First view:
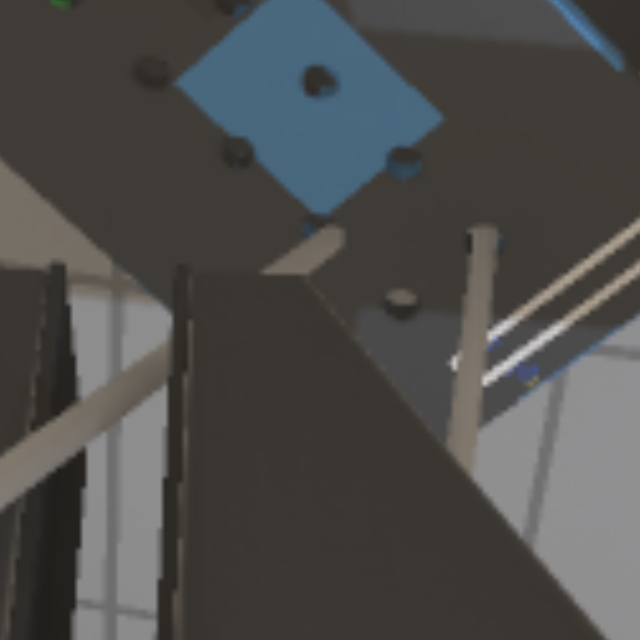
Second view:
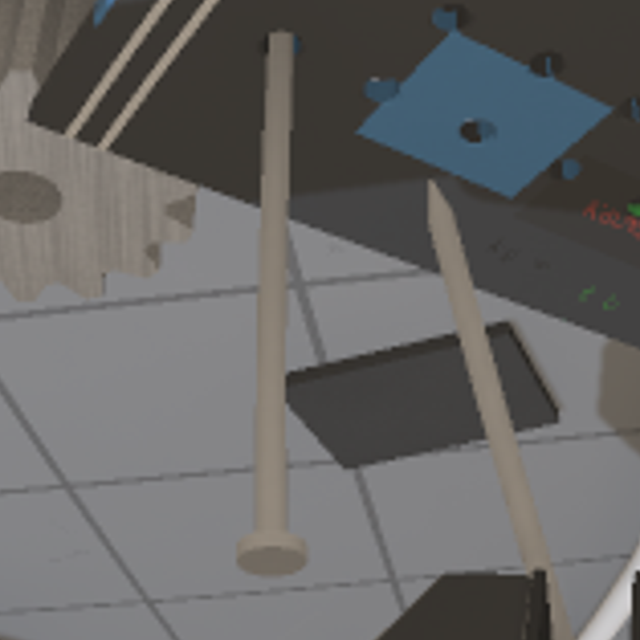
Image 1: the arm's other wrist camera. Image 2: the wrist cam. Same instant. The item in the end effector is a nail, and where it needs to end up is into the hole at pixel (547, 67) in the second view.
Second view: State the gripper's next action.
Swing the nail's back end 10° left and 18° toward the camera, pivoting on its leading end. Shift the nail 0.009 m right. Then slide it straight in.
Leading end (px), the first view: (341, 230)
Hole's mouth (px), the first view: (236, 154)
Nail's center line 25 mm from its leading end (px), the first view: (227, 316)
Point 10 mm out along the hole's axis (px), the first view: (211, 220)
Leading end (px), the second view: (430, 180)
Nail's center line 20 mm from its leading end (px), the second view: (503, 446)
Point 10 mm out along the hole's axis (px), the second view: (559, 167)
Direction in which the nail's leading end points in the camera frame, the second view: [-0.29, -0.93, 0.22]
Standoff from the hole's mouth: 0.010 m
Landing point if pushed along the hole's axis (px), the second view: (426, 82)
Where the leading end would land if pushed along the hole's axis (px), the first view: (357, 165)
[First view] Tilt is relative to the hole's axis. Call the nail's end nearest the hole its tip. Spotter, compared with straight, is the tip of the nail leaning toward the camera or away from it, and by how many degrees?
Away from the camera, 15°
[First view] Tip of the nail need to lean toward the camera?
Yes
